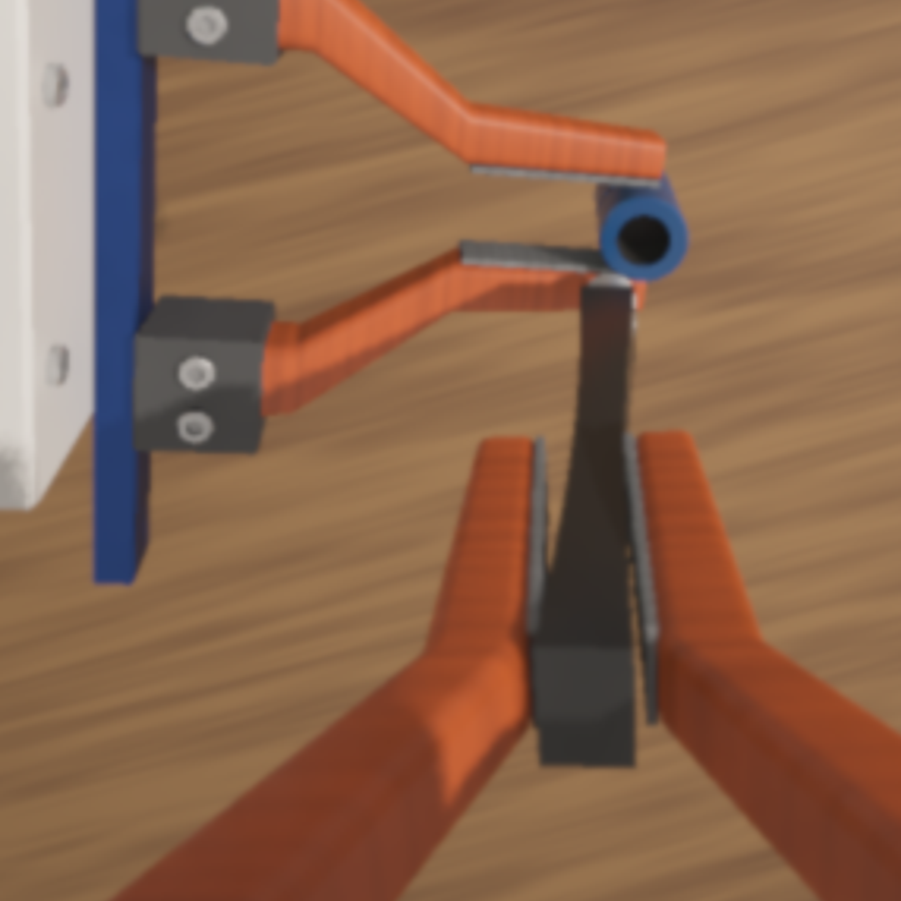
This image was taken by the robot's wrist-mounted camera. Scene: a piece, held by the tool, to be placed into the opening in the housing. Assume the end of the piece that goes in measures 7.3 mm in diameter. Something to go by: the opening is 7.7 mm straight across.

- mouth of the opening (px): [643, 240]
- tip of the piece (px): [609, 296]
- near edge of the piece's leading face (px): [605, 272]
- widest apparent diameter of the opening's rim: 55 px
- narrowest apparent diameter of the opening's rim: 52 px
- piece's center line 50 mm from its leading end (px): [598, 497]
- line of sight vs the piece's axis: 22°
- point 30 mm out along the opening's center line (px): [663, 325]
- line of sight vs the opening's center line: 19°
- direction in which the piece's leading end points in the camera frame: [0.07, -0.30, 0.95]
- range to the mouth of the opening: 14.7 cm
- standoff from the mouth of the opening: 0.4 mm
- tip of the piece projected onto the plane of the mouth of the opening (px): [609, 295]
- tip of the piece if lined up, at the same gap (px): [644, 241]
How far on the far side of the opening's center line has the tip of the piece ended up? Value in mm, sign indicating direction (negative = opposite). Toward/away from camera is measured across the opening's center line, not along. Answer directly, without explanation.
7.2
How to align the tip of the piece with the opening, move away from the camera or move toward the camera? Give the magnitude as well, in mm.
toward, 7.2 mm
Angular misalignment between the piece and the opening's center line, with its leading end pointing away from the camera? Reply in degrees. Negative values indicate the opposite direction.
-1
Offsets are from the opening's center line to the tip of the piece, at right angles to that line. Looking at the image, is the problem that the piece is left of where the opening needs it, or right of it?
It's left of it.
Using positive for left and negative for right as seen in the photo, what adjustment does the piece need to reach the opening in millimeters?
-6.0 mm
